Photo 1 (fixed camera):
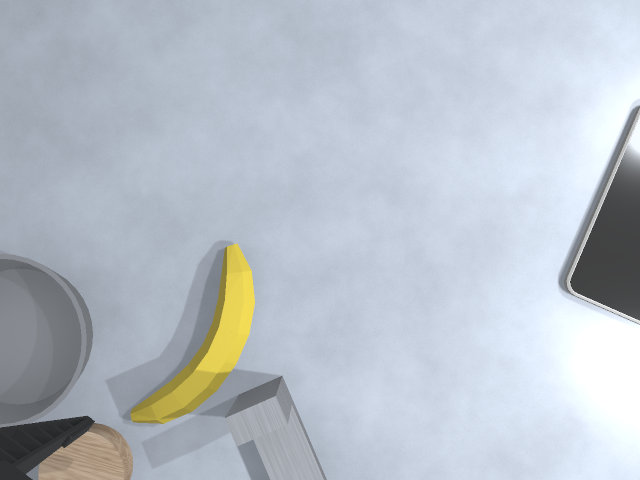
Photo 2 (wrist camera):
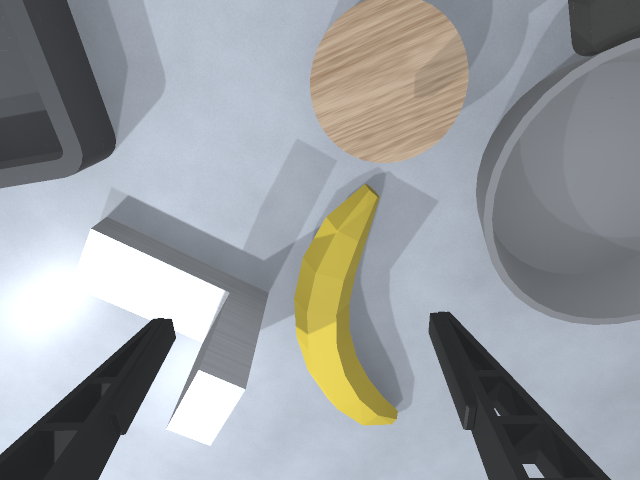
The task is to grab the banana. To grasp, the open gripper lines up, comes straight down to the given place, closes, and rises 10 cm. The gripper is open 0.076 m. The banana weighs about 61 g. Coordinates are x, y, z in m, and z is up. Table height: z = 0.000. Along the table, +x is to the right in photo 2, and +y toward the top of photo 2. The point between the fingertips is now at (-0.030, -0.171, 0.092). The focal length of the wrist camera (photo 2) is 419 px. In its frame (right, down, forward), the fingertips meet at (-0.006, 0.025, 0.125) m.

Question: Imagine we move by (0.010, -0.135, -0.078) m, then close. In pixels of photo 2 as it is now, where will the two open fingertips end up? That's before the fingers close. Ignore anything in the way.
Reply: (266, 435) and (393, 433)

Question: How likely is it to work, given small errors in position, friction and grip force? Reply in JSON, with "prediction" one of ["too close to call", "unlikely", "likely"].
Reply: {"prediction": "unlikely"}
